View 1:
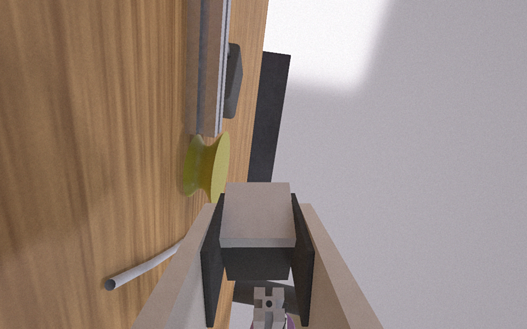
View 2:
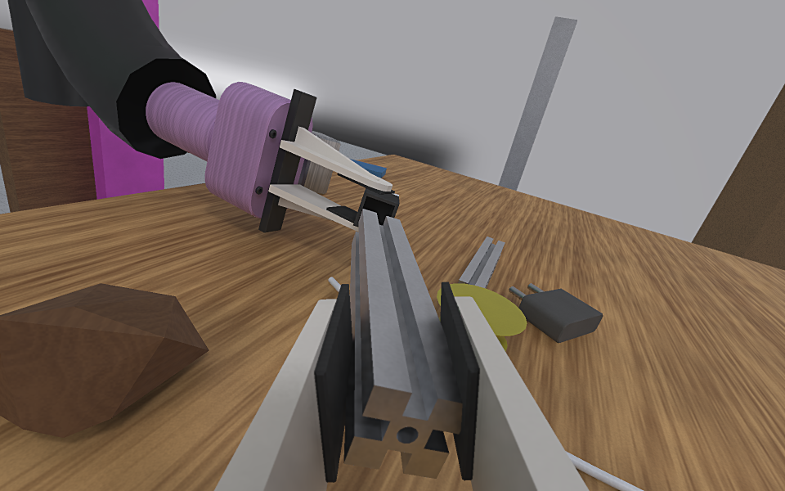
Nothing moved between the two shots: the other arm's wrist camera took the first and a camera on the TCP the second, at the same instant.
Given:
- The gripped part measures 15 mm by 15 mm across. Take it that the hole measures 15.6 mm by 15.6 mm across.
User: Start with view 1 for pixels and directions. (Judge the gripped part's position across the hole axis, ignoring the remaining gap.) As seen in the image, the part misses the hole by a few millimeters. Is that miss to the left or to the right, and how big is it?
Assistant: To the right, 6 mm
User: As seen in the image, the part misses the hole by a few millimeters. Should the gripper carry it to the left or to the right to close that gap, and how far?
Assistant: To the left, 6 mm
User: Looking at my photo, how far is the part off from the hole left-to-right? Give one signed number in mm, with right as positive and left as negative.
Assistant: +6 mm
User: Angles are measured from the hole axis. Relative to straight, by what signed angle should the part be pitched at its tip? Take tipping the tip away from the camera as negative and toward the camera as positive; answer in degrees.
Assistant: -5°
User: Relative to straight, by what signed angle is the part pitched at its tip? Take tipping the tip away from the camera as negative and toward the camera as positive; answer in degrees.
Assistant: +5°
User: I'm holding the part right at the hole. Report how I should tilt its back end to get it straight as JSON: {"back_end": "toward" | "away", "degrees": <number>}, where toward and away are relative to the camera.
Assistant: {"back_end": "toward", "degrees": 5}
